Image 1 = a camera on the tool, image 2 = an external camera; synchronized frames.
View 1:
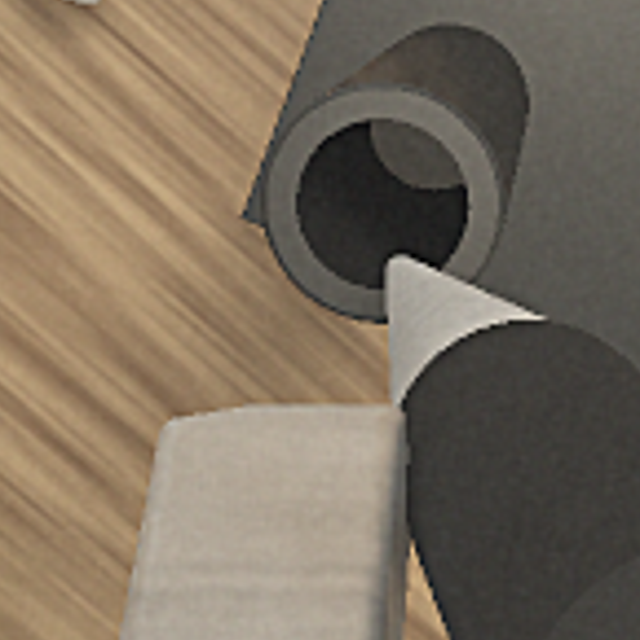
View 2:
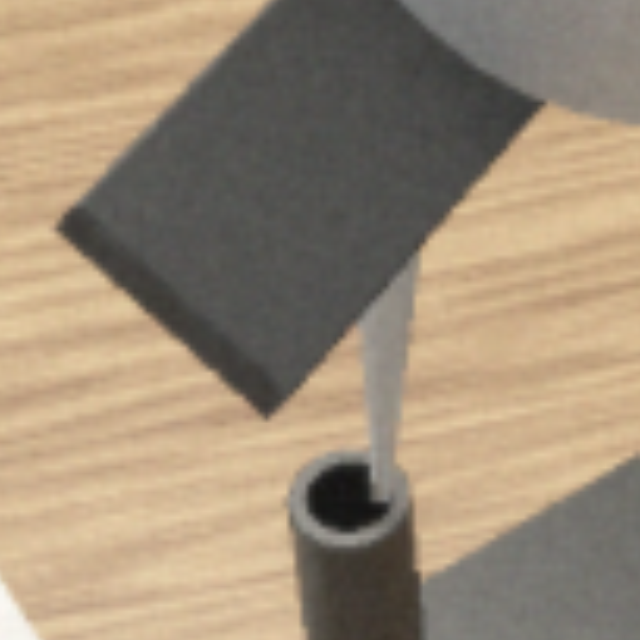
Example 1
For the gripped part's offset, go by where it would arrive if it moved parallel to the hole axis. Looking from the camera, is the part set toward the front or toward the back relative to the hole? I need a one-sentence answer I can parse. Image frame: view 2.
It is set toward the front.
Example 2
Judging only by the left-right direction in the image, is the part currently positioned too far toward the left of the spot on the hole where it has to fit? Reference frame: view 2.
No
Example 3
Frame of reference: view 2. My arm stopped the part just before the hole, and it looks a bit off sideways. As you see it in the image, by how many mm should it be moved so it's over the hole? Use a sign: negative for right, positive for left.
+3.7 mm
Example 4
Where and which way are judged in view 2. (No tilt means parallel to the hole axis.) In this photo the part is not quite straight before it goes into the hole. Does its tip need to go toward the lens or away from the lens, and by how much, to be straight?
Away from the lens, 8°
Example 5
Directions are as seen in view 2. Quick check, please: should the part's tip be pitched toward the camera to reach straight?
No
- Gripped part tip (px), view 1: (401, 272)
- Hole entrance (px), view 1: (382, 204)
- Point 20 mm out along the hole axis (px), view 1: (352, 250)
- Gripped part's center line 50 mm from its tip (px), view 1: (509, 428)
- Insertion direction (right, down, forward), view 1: [0.00, -0.20, 0.98]
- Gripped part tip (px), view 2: (381, 497)
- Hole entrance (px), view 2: (349, 496)
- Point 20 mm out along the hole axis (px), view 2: (337, 392)
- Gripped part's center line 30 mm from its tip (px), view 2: (385, 308)
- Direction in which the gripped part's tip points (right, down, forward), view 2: [-0.07, 0.77, 0.64]
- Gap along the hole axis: 1.4 mm
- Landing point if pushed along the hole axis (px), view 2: (382, 504)
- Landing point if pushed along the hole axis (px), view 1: (403, 269)
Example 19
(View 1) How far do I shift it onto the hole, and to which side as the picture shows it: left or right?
1.2 mm to the left
